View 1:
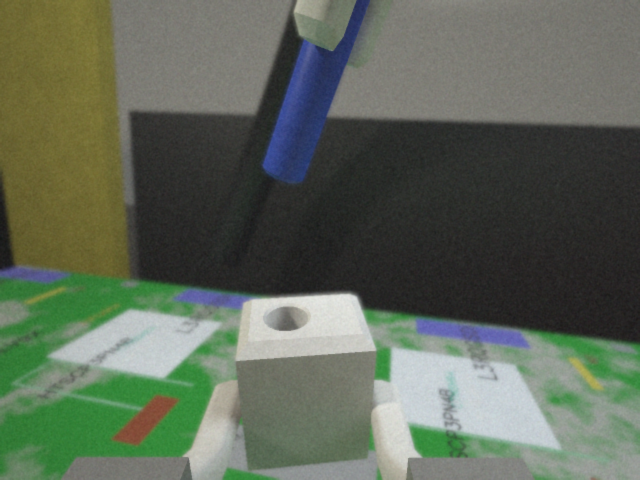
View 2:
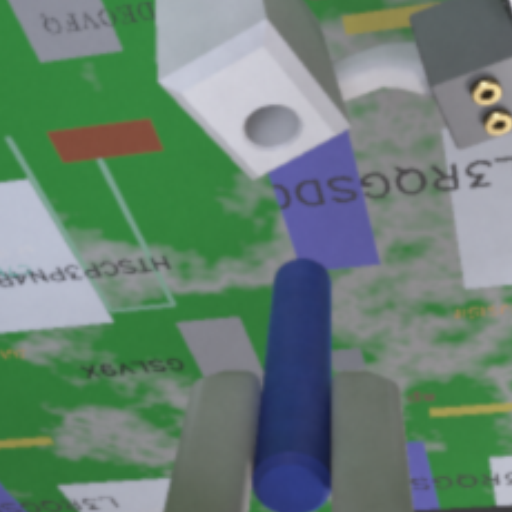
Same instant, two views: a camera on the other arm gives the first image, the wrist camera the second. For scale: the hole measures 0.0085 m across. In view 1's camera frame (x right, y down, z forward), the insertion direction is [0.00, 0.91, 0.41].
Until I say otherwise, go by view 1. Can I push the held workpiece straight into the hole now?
No. Swing the held workpiece's back end 21 degrees left, pivoting on its tip. Then slide it straight in.
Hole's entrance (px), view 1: (286, 316)
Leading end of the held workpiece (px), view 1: (281, 176)
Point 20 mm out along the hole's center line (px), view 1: (283, 223)
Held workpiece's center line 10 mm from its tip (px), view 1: (302, 118)
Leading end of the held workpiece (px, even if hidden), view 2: (302, 280)
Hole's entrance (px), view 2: (272, 128)
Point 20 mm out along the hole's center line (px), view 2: (291, 228)
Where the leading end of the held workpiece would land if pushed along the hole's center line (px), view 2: (273, 127)
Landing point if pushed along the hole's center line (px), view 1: (287, 316)
